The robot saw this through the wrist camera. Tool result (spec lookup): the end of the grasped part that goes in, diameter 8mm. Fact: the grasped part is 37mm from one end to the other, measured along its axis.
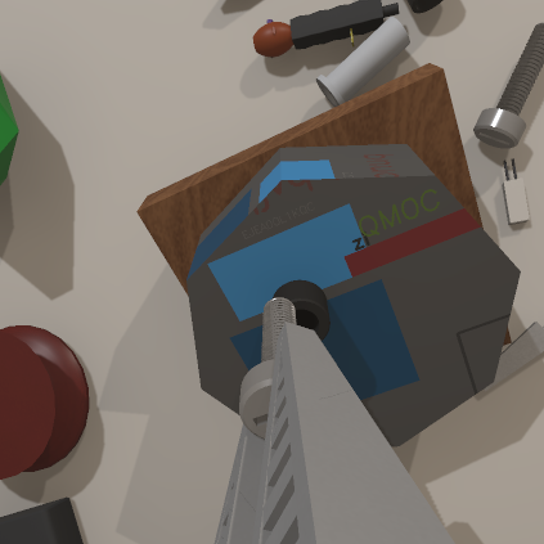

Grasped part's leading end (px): (279, 310)
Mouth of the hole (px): (300, 325)
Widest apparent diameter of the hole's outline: 37 px
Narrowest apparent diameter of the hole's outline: 31 px
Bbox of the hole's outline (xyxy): [282, 309, 319, 340]
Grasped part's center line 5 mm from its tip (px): (279, 321)
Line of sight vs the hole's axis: 32°
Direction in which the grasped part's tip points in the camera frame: [0.00, -0.54, 0.84]
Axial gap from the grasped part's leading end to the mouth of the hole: 0 mm
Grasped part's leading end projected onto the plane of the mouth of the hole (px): (279, 310)
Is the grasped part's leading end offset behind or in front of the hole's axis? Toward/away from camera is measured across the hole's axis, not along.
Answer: In front
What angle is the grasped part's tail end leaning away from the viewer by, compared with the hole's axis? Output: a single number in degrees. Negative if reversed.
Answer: 0
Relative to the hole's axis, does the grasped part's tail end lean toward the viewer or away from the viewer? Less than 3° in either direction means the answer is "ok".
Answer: ok
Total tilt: 0°
